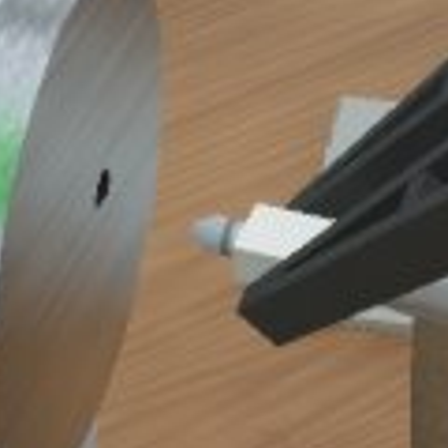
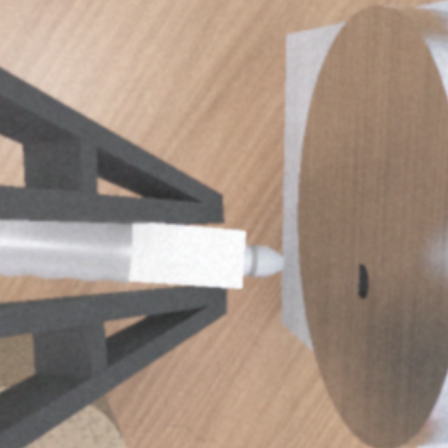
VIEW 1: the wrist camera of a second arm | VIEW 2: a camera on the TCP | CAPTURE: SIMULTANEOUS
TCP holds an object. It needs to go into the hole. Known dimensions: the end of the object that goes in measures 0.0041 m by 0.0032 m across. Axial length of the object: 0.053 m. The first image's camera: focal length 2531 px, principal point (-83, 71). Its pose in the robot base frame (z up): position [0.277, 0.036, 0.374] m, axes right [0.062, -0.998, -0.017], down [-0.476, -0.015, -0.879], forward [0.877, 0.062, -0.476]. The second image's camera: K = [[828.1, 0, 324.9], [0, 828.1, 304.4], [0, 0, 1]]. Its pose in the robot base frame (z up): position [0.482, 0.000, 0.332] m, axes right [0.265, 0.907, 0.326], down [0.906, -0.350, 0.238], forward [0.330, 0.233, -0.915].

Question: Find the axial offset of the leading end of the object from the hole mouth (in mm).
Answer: 11.4
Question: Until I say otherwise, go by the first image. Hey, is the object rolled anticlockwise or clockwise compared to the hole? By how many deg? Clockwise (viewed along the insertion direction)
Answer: 11° anticlockwise
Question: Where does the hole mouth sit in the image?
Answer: (102, 190)
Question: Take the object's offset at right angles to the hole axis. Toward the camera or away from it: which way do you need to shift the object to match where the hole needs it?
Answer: Away
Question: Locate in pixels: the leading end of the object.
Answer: (194, 229)
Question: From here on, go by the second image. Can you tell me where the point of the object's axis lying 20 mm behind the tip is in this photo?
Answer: (130, 251)
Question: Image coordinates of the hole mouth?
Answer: (362, 281)
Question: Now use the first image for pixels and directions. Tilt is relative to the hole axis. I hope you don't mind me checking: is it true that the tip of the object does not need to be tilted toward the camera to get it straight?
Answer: No
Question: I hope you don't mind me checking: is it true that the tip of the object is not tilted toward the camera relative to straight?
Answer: Yes
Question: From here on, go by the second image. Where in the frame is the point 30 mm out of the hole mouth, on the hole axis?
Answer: (141, 291)
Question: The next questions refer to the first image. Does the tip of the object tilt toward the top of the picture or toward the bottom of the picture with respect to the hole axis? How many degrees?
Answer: 2° up
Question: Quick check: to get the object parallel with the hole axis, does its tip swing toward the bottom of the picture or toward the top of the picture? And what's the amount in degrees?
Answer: 2° down
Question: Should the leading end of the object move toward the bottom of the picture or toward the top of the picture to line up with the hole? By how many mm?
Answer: 2.3 mm up
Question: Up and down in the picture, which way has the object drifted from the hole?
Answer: Down
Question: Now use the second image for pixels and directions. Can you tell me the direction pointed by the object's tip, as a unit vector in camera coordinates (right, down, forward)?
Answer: [0.93, 0.05, 0.38]
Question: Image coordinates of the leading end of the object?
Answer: (281, 263)
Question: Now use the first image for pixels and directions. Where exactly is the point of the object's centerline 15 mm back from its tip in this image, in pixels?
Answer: (325, 260)
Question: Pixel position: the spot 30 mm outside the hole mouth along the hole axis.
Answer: (369, 240)
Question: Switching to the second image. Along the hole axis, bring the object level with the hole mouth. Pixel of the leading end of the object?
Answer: (360, 260)
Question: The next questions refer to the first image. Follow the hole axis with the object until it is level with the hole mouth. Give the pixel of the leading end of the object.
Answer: (94, 210)
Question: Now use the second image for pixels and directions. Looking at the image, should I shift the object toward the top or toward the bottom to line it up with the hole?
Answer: Shift it toward the bottom of the image.
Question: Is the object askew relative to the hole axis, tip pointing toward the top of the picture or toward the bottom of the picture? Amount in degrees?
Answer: 6° down
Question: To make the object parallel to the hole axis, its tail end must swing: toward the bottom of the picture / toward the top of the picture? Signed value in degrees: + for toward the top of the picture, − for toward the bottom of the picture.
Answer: -6
